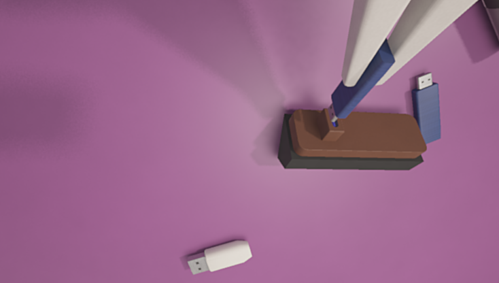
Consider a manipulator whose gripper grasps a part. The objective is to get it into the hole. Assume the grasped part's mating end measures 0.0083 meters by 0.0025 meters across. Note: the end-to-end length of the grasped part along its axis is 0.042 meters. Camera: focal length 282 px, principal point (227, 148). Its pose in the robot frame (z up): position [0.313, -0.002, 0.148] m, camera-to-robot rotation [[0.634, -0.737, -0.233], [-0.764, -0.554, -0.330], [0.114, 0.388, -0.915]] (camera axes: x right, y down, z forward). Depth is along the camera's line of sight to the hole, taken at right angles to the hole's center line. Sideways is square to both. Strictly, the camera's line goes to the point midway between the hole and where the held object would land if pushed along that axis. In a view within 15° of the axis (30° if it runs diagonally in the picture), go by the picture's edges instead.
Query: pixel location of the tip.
(331, 114)
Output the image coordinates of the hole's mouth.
(334, 119)
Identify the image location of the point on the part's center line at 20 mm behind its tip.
(352, 88)
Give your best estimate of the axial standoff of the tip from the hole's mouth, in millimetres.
3.2
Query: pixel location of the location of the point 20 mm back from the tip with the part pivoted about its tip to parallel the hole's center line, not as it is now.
(352, 87)
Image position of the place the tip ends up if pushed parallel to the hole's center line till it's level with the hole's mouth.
(328, 118)
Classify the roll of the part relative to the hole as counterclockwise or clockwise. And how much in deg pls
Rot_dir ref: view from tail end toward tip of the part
0°
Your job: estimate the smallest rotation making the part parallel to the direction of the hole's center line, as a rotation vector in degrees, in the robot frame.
[-1, 2, -1]
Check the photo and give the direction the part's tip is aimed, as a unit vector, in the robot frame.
[-0.60, -0.45, -0.66]
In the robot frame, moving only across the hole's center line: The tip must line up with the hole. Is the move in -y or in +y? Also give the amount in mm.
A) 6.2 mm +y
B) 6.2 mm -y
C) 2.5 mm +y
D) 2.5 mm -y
D
